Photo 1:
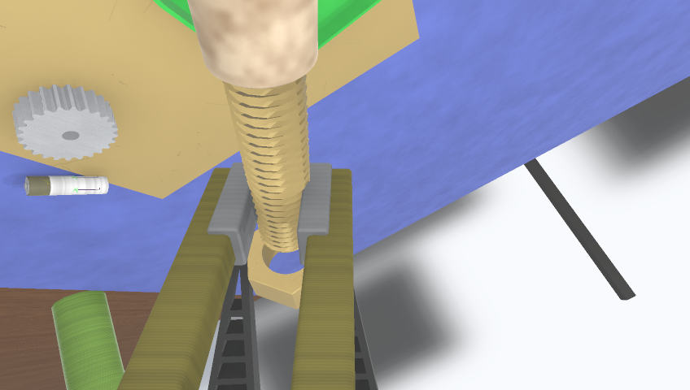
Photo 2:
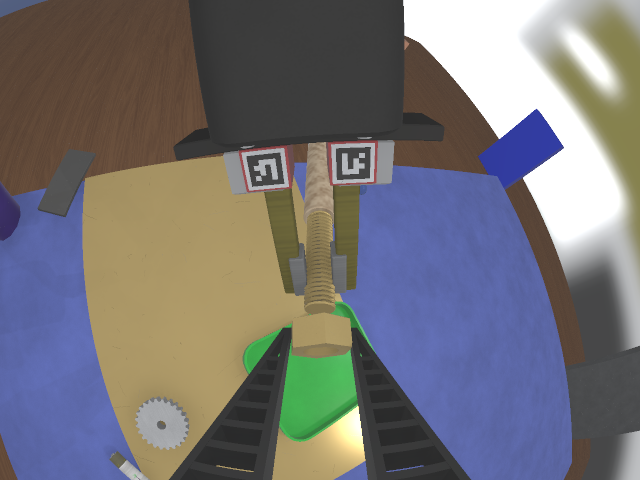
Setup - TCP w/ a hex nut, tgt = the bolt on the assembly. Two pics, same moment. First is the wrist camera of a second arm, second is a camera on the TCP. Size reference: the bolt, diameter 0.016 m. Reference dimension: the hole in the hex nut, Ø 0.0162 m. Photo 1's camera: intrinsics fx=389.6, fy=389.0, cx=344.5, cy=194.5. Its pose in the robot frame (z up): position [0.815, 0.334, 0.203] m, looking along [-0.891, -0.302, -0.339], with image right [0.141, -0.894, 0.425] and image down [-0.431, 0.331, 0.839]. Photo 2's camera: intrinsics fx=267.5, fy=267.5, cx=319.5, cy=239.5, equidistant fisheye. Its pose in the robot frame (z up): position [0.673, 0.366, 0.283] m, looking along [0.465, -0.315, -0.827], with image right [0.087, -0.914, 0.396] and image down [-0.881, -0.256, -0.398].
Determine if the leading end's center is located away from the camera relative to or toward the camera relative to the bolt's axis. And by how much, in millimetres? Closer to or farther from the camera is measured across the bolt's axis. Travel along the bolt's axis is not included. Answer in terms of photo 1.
Toward, 2.1 mm

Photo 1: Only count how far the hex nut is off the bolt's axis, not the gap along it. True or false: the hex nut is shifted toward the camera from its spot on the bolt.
True

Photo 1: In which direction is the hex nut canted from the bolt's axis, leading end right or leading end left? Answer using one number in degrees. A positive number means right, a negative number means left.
-3

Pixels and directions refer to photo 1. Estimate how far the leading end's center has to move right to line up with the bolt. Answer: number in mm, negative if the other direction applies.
0.5
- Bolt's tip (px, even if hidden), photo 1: (286, 231)
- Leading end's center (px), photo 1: (287, 250)
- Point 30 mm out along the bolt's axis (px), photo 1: (292, 274)
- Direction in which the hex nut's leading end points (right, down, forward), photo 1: [0.00, -0.57, -0.82]
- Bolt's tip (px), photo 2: (319, 309)
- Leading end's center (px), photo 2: (319, 323)
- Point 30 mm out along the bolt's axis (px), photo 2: (319, 369)
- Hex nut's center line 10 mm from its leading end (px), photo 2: (320, 344)
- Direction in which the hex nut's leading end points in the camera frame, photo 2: [-0.05, -0.80, 0.60]
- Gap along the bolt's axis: 8.2 mm
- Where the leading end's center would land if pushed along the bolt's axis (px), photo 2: (319, 307)
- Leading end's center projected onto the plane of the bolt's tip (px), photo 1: (285, 237)
